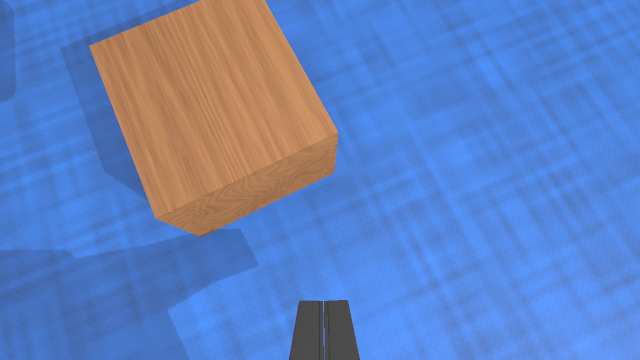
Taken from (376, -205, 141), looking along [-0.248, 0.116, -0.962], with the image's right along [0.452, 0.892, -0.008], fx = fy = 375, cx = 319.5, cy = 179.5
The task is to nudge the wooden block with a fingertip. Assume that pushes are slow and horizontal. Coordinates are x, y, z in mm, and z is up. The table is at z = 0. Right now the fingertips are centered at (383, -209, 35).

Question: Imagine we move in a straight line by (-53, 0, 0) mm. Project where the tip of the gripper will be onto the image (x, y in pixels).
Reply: (243, 150)

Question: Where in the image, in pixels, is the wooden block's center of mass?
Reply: (225, 116)

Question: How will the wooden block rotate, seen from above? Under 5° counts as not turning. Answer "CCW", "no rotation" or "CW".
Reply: no rotation
